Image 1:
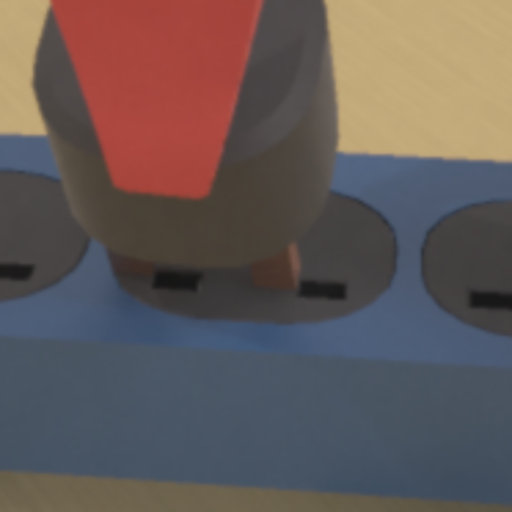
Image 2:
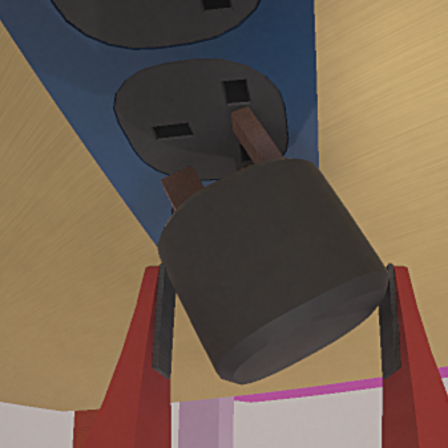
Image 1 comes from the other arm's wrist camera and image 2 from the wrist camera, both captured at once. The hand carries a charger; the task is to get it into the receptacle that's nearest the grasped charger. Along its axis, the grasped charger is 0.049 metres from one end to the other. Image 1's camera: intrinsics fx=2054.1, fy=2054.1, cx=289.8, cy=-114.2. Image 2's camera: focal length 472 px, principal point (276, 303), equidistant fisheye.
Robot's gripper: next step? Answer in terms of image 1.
Swing the charger's back end 5.9 degrees to the right and 27.8 degrees further from the camera, pivoting on its tip. Roll it 5.0 degrees anticlockwise, as seen from its back end. Move the charger 5.9 mm to the right and 0.9 mm nearer to the camera. Then slide it straight in.
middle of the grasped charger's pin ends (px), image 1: (217, 215)
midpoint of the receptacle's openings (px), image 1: (255, 249)
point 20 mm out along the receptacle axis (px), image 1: (256, 136)
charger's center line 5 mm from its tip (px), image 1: (213, 199)
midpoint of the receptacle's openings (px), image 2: (203, 128)
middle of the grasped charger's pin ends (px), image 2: (206, 162)
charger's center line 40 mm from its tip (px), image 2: (288, 304)
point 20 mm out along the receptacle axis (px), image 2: (196, 201)
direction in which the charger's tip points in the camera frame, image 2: [-0.48, -0.84, 0.27]
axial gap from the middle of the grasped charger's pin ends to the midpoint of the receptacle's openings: 5.5 mm
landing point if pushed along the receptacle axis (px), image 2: (207, 144)
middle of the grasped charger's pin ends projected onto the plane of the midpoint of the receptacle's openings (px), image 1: (217, 246)
